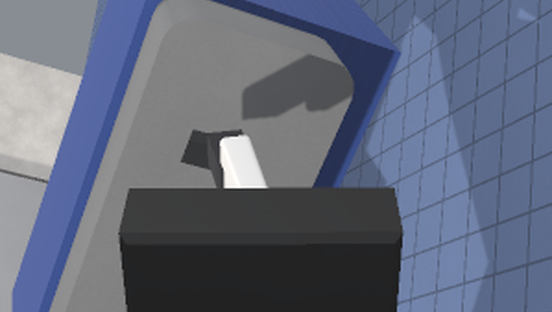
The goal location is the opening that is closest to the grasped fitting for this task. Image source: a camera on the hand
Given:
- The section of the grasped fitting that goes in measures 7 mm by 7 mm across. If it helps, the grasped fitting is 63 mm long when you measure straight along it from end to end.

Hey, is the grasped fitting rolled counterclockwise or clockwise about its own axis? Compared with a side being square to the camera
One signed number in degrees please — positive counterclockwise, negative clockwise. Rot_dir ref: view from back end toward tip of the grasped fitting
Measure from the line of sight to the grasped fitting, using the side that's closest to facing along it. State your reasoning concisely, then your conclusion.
Across its tip, its midline runs from (209,145) to (238,142)
Square to the camera, that would run from (210,149) to (237,138)
So it's rolled about 16° clockwise
Final answer: -16
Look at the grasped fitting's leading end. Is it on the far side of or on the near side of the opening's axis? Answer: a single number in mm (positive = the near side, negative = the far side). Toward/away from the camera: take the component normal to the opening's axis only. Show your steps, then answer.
Tip at (223,144), opening at (204,150)
Gap along the axis ≈ 8.1 mm
Pushed straight in, it lands at (217,127)
Its miss has a component of 17.4 px to the near side
Scale that way ≈ 4.23 px/mm
Offset = 17.4 / 4.23 = 4.1 mm
Final answer: 4.1
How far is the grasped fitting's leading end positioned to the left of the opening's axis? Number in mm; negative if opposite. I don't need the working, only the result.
-4.3
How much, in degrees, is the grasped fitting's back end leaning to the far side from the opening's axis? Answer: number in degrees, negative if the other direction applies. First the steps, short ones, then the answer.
If it were straight, the grasped fitting would be seen about 27° from end-on
It's seen about 30° from end-on
Its back end leans 30 - 27 = 3° to the far side, so its tip points to the near side
Final answer: 3
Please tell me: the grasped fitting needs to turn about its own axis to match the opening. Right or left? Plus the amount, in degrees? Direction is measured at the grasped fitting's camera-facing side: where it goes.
Right, 23 deg
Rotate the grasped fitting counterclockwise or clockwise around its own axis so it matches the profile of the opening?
Clockwise
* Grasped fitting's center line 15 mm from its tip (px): (237,180)
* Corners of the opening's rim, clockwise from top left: (193,129), (228,139), (215,171), (180,162)
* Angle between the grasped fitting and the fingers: 13 deg
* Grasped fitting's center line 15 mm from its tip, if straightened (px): (236,177)
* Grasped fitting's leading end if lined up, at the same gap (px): (210,167)
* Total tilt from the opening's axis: 3 deg
